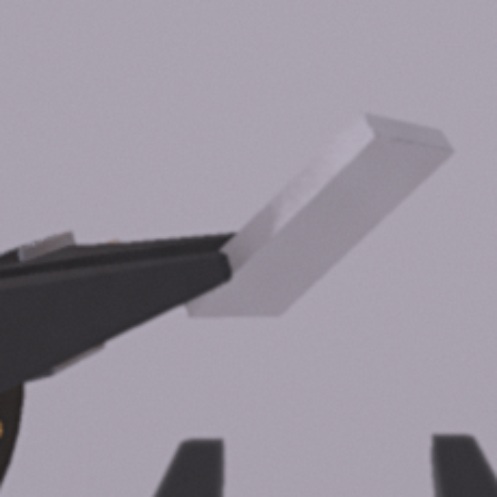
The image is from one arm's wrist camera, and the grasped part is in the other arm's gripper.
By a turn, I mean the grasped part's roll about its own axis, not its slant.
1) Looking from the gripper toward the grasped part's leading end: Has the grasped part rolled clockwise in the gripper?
no
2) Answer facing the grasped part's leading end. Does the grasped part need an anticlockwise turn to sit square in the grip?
yes
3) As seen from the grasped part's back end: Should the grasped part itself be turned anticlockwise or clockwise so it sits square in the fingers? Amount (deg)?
clockwise, 20°
